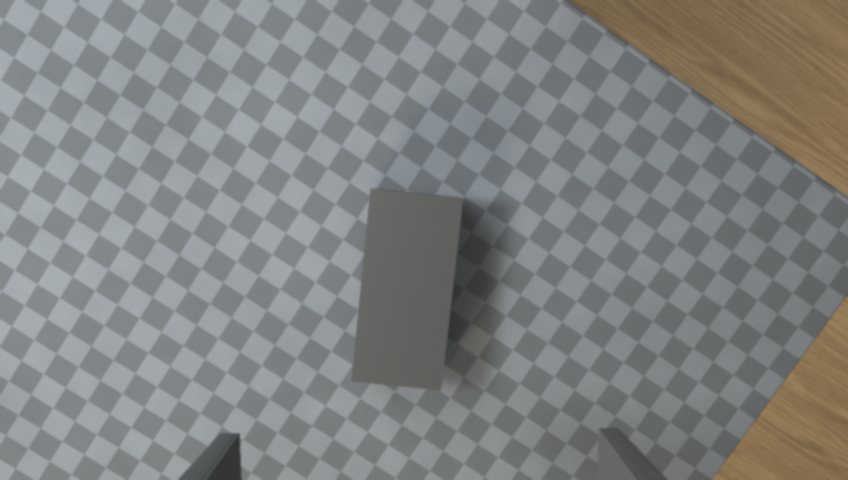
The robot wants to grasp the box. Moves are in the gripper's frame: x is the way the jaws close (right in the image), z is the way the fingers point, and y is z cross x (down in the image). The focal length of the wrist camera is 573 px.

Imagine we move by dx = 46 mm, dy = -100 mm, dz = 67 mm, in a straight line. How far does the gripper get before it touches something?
All the way

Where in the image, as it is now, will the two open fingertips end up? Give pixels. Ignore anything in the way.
[396, 141] and [663, 138]

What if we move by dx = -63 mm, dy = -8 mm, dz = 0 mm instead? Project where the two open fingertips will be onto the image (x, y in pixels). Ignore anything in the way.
[28, 439] and [388, 434]
